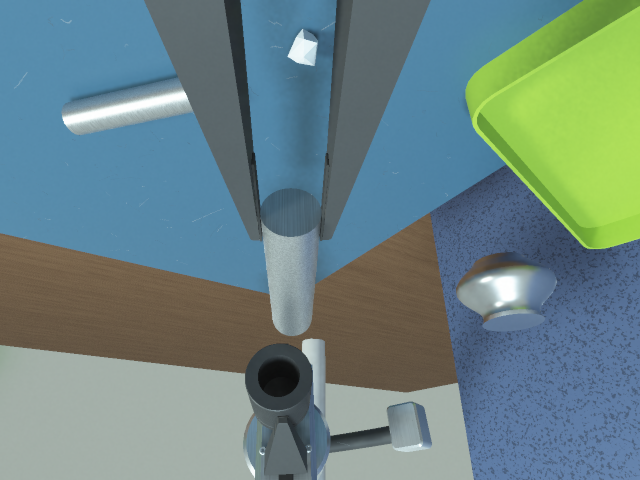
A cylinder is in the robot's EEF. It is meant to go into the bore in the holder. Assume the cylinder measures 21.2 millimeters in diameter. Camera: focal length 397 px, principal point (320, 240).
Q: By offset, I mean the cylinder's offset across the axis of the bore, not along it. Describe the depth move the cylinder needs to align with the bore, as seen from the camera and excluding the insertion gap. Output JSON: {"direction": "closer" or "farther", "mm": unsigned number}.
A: {"direction": "closer", "mm": 28.4}
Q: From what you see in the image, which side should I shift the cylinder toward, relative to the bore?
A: The left
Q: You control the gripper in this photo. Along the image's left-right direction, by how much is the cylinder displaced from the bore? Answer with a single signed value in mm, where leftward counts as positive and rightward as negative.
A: -8.4 mm
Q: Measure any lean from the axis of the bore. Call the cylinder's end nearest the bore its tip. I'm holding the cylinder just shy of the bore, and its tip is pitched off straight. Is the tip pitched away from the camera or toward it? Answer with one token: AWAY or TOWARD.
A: AWAY
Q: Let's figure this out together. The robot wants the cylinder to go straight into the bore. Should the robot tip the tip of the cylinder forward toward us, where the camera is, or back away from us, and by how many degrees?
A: Forward toward us, 3 degrees.
